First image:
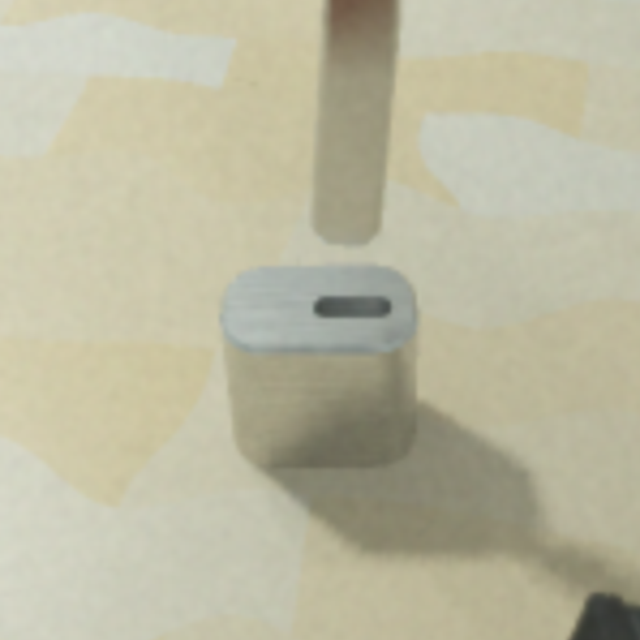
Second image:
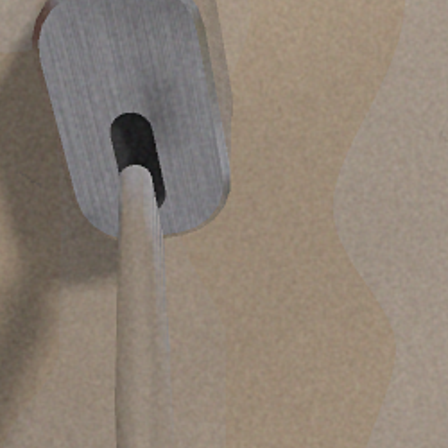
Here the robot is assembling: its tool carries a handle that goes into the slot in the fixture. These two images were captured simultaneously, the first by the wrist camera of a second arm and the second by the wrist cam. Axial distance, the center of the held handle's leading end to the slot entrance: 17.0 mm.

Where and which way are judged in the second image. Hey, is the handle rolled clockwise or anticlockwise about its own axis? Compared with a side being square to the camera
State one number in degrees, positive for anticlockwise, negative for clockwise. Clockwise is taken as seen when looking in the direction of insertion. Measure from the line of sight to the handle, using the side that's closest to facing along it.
9

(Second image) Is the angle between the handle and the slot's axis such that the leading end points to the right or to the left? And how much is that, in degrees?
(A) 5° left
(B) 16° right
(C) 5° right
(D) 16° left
A

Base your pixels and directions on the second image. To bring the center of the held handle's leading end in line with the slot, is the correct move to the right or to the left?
Left

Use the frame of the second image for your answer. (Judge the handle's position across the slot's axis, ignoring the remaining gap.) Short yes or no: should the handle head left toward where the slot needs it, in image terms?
Yes

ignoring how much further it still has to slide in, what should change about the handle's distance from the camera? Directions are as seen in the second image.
make it farther

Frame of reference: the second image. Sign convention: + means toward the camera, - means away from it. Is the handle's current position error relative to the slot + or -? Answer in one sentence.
The error is +.

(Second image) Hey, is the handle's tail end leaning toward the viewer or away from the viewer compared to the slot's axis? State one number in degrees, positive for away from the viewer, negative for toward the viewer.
3
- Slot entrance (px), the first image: (352, 306)
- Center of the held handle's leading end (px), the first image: (344, 241)
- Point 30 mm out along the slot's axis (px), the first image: (349, 200)
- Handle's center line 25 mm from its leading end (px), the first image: (351, 141)
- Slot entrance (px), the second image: (138, 163)
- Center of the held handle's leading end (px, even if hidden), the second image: (141, 199)
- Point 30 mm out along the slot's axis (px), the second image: (121, 251)
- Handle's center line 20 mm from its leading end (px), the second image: (143, 273)
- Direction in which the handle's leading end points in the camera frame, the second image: [-0.01, -0.60, 0.80]
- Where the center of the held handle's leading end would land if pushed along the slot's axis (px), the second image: (149, 153)
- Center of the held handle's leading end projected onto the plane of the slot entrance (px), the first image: (345, 299)

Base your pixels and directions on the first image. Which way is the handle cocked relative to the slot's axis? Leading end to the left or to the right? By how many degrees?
4° left
